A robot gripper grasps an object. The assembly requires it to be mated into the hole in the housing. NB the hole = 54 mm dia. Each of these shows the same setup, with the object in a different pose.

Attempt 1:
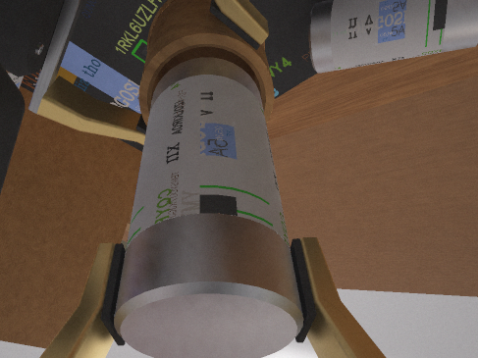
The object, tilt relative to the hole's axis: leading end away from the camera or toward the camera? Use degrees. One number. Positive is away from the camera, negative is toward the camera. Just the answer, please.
0
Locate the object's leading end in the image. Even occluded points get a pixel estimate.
(206, 111)
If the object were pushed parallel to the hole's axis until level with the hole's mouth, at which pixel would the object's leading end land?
(206, 105)
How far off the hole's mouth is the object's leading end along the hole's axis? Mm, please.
4.5 mm

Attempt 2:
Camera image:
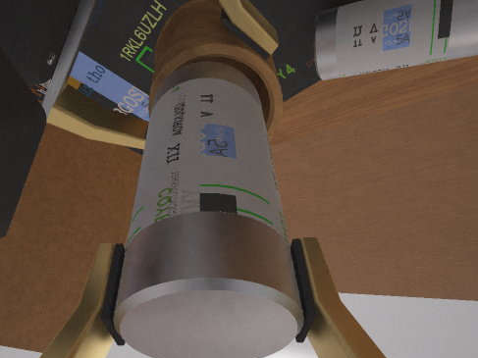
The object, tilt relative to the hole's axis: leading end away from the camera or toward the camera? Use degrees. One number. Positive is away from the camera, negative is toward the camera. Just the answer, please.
+1
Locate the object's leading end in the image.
(206, 114)
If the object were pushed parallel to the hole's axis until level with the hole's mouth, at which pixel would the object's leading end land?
(206, 112)
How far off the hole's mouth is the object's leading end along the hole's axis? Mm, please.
2.1 mm

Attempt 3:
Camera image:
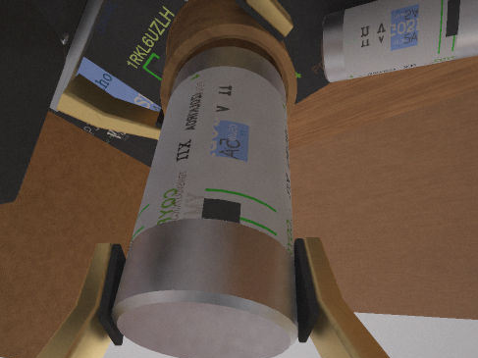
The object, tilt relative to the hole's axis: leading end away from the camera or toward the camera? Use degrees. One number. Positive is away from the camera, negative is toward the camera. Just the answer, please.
-6
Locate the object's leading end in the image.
(228, 101)
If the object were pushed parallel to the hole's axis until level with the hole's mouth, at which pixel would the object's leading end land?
(227, 95)
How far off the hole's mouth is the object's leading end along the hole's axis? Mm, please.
6.5 mm

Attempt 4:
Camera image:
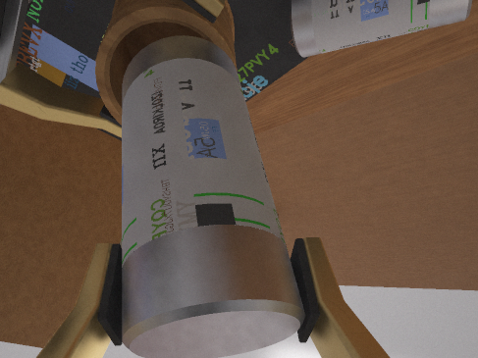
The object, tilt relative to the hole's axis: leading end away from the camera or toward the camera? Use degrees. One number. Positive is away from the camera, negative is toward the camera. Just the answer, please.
-6
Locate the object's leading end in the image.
(181, 91)
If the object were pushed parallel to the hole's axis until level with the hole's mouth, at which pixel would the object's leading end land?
(181, 85)
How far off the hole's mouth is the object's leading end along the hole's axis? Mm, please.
5.9 mm

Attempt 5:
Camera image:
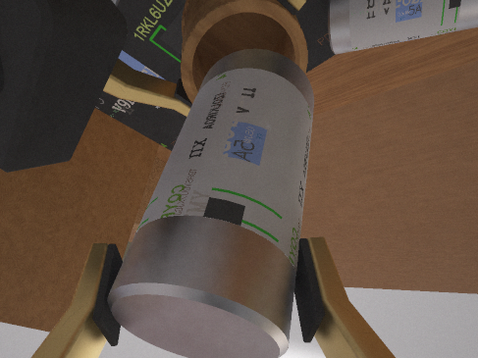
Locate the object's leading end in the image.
(255, 104)
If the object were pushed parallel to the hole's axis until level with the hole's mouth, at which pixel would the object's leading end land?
(249, 71)
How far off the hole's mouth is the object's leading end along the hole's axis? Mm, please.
31.8 mm

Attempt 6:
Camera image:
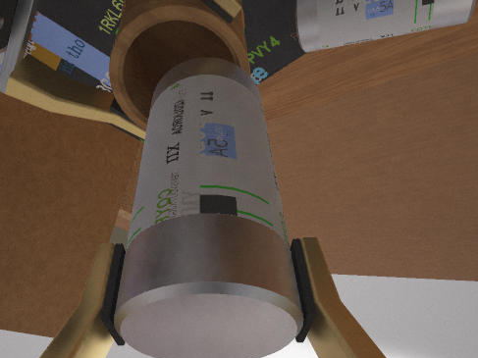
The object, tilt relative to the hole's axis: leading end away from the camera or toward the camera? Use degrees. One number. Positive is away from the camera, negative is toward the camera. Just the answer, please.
+2
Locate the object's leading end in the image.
(206, 111)
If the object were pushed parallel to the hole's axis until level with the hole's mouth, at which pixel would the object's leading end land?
(206, 103)
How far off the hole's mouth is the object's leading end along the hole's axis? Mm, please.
6.6 mm

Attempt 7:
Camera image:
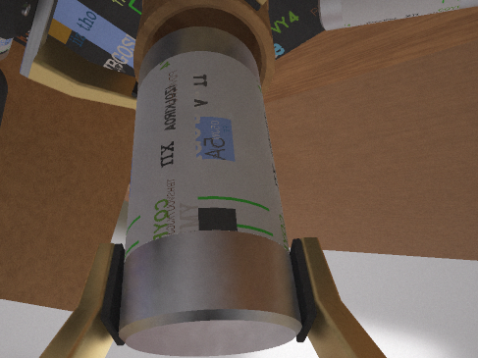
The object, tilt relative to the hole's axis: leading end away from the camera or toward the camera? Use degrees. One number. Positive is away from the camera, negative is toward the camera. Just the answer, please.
-3
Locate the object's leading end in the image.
(198, 83)
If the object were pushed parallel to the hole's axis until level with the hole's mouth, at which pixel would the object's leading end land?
(199, 67)
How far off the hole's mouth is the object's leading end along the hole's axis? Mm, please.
11.6 mm

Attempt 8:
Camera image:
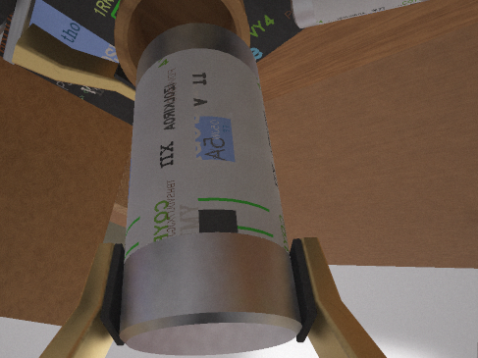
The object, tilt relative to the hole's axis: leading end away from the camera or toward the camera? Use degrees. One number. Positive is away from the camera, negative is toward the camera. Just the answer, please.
-8
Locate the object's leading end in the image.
(197, 79)
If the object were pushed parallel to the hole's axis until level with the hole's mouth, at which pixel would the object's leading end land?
(196, 48)
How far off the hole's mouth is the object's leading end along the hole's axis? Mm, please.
27.9 mm
